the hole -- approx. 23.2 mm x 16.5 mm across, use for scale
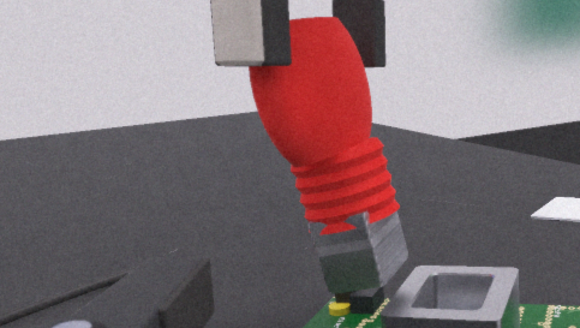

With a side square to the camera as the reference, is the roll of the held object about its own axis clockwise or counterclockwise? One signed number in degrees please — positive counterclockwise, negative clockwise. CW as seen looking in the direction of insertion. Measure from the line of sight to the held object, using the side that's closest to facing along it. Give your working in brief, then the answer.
Across its bottom, its midline runs from [345, 278] to [396, 271]
Square to the camera, that would run from [343, 282] to [397, 267]
So it's rolled about 25° clockwise
Answer: -25

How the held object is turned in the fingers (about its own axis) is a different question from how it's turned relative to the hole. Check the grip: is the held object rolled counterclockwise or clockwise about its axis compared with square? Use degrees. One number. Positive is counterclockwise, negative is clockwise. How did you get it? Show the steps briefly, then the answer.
Across its bottom, its midline runs from [345, 278] to [396, 271]
Square in the fingers, that would run from [345, 279] to [396, 270]
So it's rolled about 1° clockwise
Answer: -1

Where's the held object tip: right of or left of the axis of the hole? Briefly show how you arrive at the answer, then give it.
Bottom at [370, 275], hole at [453, 289]
Gap along the axis ≈ 3.9 mm
Pushed straight in, it lands at [372, 289]
Its miss has a component of 81.2 px left
Scale that way ≈ 3.99 px/mm
Offset = 81.2 / 3.99 = 20.4 mm
Answer: left

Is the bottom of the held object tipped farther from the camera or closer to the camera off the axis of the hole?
closer

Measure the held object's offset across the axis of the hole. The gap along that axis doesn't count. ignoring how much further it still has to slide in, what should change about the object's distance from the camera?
make it closer

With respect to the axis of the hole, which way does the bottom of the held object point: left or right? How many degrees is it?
right, 10°

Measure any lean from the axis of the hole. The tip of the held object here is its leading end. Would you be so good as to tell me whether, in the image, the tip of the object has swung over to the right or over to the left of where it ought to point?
It has swung 10° over to the right.
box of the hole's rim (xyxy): [409, 273, 494, 309]
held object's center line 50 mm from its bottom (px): [314, 76]
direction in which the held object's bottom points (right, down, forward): [0.25, 0.93, 0.26]
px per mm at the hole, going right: 4.0
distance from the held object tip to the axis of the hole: 20.9 mm
